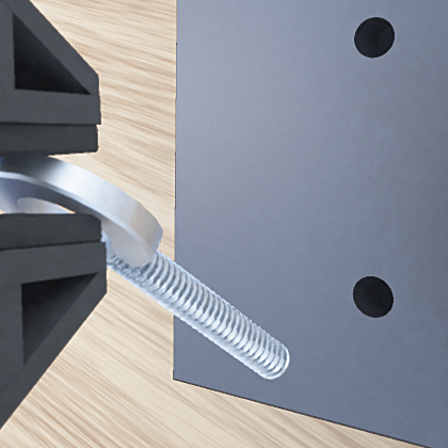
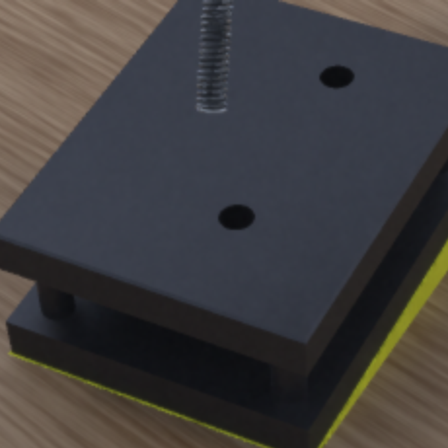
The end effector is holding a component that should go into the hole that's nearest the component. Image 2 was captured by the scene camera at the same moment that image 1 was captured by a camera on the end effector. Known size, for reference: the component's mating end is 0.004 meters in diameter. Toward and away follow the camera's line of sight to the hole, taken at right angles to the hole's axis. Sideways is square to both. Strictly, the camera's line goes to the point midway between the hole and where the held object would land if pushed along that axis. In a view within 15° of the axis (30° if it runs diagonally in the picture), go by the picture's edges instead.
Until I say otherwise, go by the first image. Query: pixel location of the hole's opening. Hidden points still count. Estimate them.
[372, 296]

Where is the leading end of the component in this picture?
[273, 361]

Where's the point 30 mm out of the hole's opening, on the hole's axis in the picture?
[231, 333]

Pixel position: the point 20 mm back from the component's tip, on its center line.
[147, 268]

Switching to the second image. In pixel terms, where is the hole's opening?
[236, 217]

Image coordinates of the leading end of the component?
[210, 110]

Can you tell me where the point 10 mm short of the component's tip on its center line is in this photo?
[216, 28]

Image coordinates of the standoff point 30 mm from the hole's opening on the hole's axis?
[224, 39]

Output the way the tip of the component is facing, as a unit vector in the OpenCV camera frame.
[-0.05, 0.95, 0.32]

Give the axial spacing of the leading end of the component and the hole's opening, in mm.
21.8

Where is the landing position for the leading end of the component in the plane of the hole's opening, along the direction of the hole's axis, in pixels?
[220, 236]

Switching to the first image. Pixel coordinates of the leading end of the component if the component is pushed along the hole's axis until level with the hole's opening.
[370, 330]

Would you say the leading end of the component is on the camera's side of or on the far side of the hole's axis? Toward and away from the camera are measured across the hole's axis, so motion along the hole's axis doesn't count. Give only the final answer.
far side

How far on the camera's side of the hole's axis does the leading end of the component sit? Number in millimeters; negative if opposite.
-2.0

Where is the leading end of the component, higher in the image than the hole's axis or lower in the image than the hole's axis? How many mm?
3.6 mm lower

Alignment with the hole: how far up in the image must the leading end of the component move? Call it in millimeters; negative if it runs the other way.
3.6

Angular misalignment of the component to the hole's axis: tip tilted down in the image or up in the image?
down

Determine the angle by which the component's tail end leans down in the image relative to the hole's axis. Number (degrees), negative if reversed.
-33.0

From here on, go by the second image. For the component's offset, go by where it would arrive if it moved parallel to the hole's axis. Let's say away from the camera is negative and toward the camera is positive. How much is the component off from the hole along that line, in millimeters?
+3.4 mm
